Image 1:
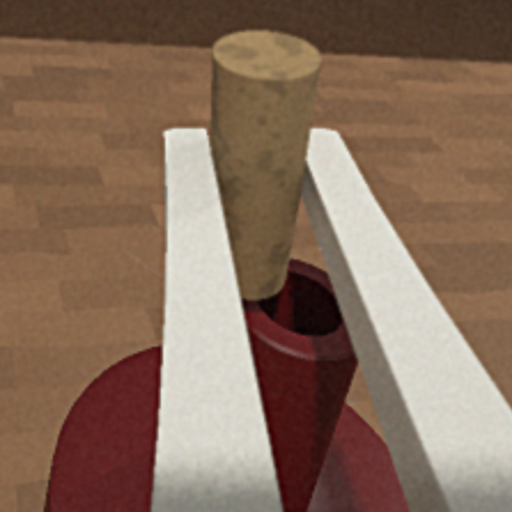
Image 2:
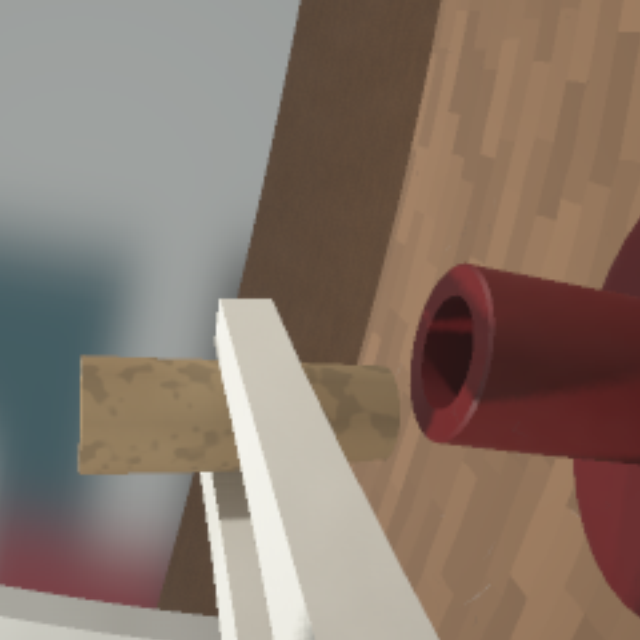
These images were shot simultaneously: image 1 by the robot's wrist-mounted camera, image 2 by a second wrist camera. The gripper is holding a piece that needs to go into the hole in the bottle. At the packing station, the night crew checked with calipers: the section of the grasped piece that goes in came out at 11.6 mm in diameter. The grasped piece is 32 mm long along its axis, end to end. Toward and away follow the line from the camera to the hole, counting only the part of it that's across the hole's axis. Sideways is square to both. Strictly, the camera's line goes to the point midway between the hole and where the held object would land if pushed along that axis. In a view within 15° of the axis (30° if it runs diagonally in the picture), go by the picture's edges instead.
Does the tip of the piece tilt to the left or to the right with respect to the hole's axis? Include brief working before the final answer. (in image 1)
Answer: Tip at [247, 270]
30 mm back along its center line: [264, 70]
If it were straight, that would be at [300, 67]
The difference has a component of 32.0 px to the left
At about 8.75 px/mm, that's 32.0 / 8.75 = 3.7 mm
Its rear end leans asin(3.7 / 30) = 7° that way, so its tip points to the right
Answer: Right
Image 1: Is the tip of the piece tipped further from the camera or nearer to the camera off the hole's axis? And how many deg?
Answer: Further, 6°
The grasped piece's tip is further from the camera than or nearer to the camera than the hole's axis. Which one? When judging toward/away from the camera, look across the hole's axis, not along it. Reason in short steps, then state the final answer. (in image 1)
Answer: Image 1: tip at [247, 270], hole at [298, 301]
Image 2: tip at [383, 412], hole at [446, 352]
Let g be the gap along the axis, d the offset away from image 1's camera, and s the offset to the right in image 1
s ≈ -7.4 mm
In image 1 it looks 1.2 mm out along the axis: 0.79 g + 0.62 d + 0.03 s = 1.2
In image 2 it looks 7.4 mm across the axis (down is positive): -0.76 d - 0.65 s = 7.4
Solving: g = 4.5 mm, d = -3.4 mm
Answer: Nearer
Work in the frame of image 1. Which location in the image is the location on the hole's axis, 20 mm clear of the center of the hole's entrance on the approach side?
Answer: [335, 177]
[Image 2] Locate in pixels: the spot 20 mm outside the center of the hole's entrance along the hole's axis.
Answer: [267, 322]
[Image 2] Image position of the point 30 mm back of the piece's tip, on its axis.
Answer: [102, 415]
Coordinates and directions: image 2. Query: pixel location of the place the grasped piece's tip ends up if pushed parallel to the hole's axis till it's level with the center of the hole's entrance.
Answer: [421, 418]
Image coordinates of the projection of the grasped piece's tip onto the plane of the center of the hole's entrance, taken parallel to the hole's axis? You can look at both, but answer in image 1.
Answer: [240, 297]
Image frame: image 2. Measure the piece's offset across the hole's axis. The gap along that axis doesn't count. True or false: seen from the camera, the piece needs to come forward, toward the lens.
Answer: True
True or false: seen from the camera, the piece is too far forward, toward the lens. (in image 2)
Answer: False
